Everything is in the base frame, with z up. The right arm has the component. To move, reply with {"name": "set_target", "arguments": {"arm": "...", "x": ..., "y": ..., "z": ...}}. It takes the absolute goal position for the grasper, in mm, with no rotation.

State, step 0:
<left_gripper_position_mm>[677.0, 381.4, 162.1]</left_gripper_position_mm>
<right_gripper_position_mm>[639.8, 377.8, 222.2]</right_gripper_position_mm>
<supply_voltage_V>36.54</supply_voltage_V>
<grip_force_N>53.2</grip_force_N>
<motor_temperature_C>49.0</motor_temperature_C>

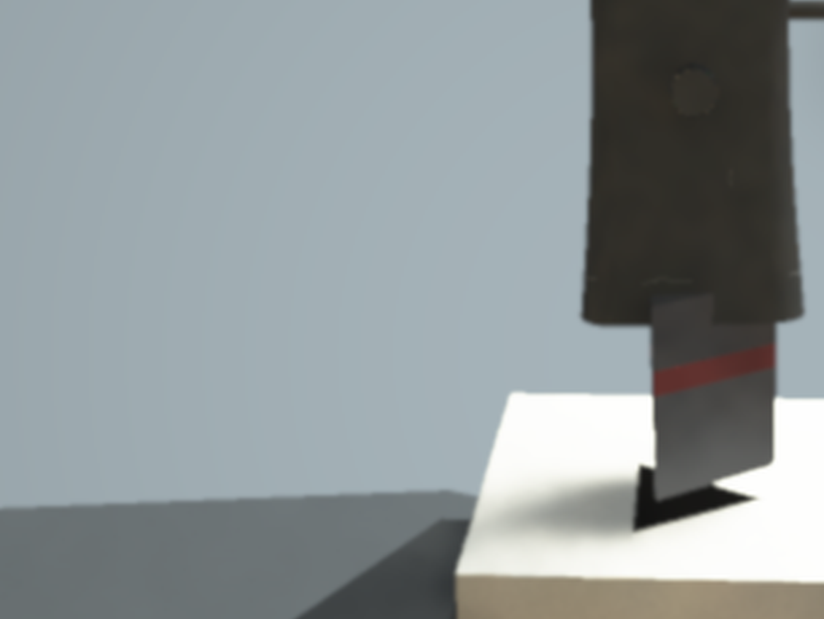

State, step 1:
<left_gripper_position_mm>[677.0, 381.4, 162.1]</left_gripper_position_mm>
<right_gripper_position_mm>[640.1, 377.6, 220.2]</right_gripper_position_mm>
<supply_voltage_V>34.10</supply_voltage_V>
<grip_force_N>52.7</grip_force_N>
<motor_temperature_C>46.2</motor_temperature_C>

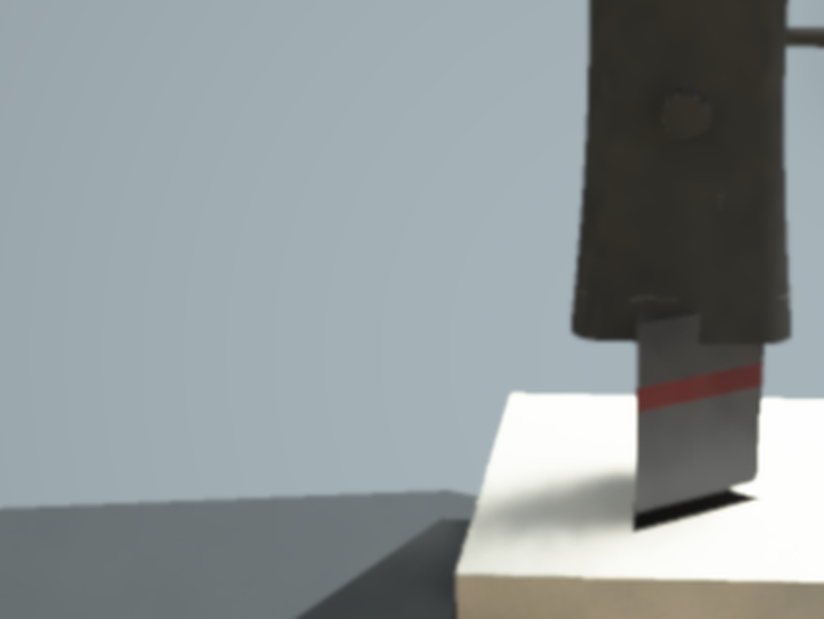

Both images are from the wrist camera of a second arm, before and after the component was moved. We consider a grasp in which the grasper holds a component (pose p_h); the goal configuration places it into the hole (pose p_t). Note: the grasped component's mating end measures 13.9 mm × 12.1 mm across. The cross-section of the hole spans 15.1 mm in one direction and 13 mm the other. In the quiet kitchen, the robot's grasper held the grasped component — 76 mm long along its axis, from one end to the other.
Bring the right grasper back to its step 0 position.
{"name": "set_target", "arguments": {"arm": "right", "x": 639.8, "y": 377.8, "z": 222.2}}
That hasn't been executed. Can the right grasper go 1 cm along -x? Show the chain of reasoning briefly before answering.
Now at [640.1, 377.6, 220.2]
Move by [-10.0, 0.0, 0.0]
x: 640.1 - 10.0 = 630.1
y: 377.6 + 0.0 = 377.6
z: 220.2 + 0.0 = 220.2
Final answer: {"name": "set_target", "arguments": {"arm": "right", "x": 630.1, "y": 377.6, "z": 220.2}}
